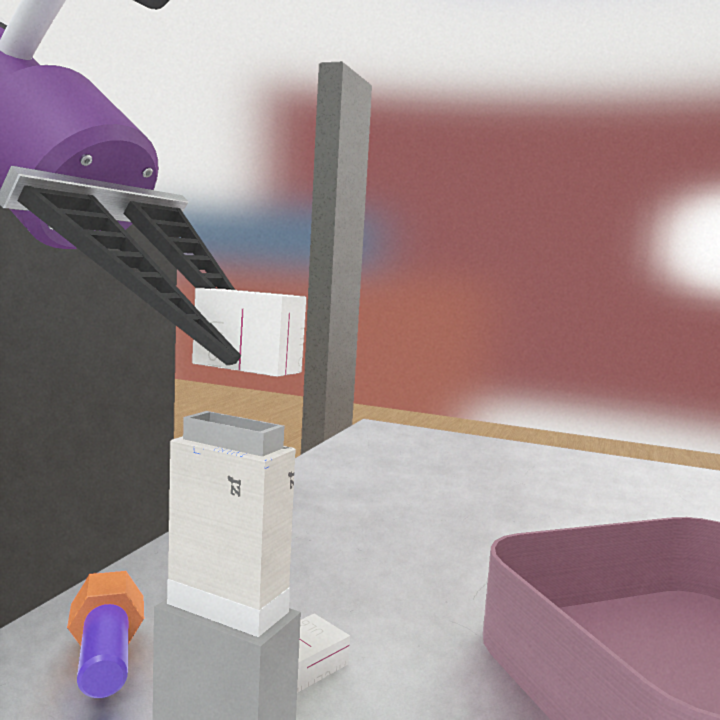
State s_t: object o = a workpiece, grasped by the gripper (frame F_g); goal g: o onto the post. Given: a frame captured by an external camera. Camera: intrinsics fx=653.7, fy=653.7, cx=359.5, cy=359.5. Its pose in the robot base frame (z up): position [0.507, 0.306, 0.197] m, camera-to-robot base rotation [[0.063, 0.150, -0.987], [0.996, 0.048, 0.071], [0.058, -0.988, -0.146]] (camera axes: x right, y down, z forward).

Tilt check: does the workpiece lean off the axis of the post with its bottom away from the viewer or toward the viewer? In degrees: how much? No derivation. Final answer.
toward, 2 deg
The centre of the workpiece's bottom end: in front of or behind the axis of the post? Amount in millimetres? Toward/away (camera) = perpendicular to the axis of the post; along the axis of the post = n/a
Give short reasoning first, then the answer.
Bottom at (246, 367), post at (233, 421)
Gap along the axis ≈ 19.1 mm
Pushed straight on, it lands at (245, 414)
Its miss has a component of 7.3 px away from the viewer
Scale that way ≈ 0.61 px/mm
Offset = 7.3 / 0.61 = 12.0 mm
So: behind, 12.0 mm
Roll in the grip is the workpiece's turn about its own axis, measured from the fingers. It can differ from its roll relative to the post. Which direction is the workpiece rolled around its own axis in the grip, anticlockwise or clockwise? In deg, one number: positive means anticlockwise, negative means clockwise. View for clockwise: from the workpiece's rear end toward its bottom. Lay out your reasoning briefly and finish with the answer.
Across its bottom, its midline runs from (206, 361) to (289, 374)
Square in the fingers, that would run from (206, 361) to (289, 374)
So it's rolled about 0°
So: 0
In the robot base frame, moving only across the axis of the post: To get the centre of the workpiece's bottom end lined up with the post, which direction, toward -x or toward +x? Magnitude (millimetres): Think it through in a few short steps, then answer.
Move to the right ≈ -4.4 mm, along [-0.11, 0.99, 0.00]
Move away from the viewer ≈ -12.0 mm, along [-0.99, -0.11, 0.00]
x: -4.4 × -0.11 + -12.0 × -0.99 = 12.4 mm
So: +x, 12.4 mm
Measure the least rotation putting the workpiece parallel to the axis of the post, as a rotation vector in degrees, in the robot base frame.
[1, 2, 0]
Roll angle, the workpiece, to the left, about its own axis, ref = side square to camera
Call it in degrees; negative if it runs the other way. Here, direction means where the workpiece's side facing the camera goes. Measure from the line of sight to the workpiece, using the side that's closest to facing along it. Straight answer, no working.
36
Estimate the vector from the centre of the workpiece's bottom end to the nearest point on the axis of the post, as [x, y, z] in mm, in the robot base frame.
[12.4, -3.0, 0.0]
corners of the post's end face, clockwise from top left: (183, 417), (206, 410), (284, 425), (263, 433)
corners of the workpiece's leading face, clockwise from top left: (192, 363), (219, 360), (301, 372), (277, 376)
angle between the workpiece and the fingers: 54 deg
